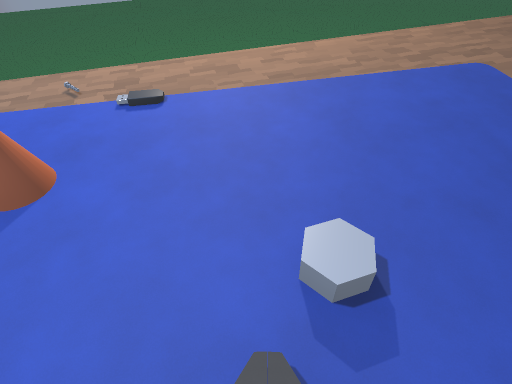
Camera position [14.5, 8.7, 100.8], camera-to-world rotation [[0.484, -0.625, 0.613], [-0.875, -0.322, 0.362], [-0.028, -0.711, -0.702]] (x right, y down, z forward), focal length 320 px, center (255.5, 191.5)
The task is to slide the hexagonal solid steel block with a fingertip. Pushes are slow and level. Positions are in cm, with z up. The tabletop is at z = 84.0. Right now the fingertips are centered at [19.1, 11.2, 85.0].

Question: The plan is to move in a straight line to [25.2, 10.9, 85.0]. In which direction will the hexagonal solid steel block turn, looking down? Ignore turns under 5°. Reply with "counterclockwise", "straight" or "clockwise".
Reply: clockwise

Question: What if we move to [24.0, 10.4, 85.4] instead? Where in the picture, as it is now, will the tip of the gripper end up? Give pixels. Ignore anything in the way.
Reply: [322, 275]

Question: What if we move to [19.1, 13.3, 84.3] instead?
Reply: [229, 338]

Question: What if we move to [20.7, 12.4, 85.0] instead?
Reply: [260, 314]

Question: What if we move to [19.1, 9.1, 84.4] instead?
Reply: [308, 383]

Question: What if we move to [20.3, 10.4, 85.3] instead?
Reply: [294, 337]

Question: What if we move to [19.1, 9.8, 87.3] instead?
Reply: [297, 352]
